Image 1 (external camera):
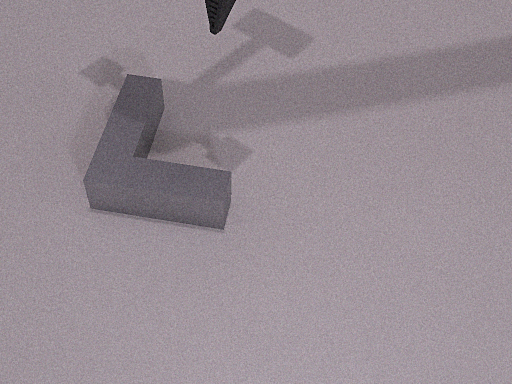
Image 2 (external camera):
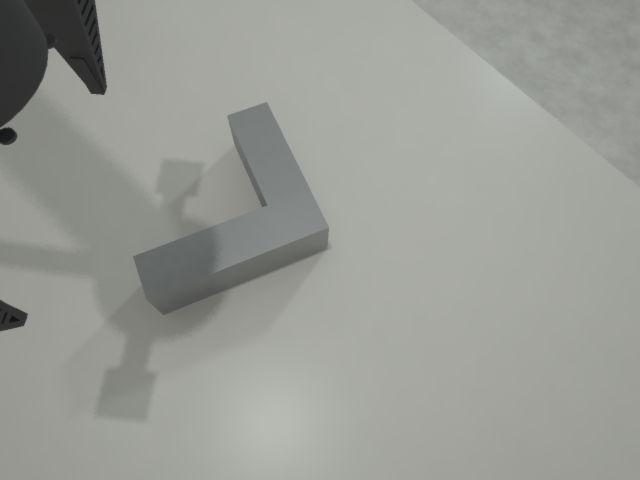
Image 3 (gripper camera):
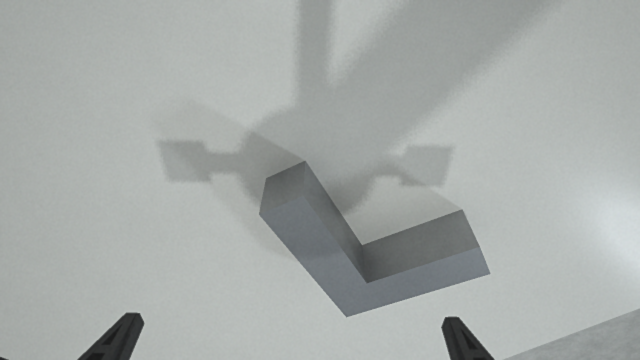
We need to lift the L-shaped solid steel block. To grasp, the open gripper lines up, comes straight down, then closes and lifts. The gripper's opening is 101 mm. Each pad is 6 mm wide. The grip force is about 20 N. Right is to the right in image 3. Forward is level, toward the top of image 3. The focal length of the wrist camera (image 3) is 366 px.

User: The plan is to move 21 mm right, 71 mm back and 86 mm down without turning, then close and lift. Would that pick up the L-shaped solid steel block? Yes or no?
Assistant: No
